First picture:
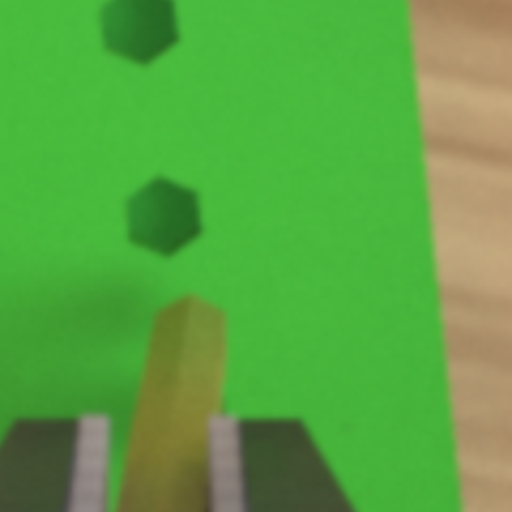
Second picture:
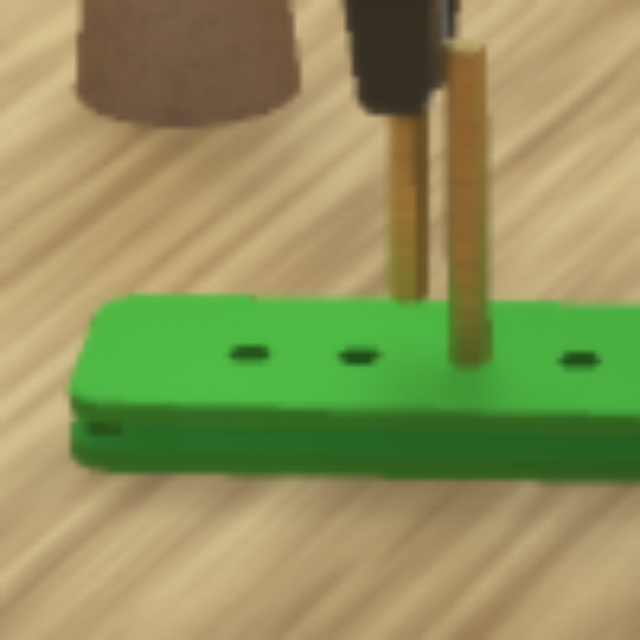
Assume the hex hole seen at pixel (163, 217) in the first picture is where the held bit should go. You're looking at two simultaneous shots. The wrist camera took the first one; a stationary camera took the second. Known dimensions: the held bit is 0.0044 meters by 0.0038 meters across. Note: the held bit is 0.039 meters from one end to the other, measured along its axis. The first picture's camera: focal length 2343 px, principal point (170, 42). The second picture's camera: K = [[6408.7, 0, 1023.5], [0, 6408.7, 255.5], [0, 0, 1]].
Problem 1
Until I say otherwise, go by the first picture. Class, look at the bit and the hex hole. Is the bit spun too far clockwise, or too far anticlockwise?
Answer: clockwise

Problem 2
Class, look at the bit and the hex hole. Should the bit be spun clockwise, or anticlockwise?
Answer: anticlockwise

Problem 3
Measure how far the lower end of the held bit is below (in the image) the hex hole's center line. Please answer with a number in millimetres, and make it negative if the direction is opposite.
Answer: 4.8

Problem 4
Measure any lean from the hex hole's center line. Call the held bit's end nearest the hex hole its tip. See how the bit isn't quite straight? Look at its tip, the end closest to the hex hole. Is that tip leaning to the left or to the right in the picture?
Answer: Right

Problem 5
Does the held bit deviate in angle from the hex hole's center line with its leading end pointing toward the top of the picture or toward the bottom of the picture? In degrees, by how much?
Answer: up, 1 degree

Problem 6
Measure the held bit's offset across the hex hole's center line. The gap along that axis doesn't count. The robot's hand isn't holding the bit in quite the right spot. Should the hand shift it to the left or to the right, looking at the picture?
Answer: It should shift it to the left.

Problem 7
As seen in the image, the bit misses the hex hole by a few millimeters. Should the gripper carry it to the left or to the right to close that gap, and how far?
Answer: To the left, 1.5 mm
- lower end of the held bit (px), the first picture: (191, 330)
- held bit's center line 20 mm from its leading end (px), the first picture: (171, 462)
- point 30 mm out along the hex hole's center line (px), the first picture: (161, 375)
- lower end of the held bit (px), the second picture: (408, 296)
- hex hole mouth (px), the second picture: (359, 356)
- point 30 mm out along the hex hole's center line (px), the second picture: (353, 77)
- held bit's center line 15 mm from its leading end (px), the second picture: (407, 160)
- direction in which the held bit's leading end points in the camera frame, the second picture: [-0.04, 0.90, 0.44]
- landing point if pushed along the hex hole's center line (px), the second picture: (409, 353)
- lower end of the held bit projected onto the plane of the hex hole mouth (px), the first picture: (190, 299)
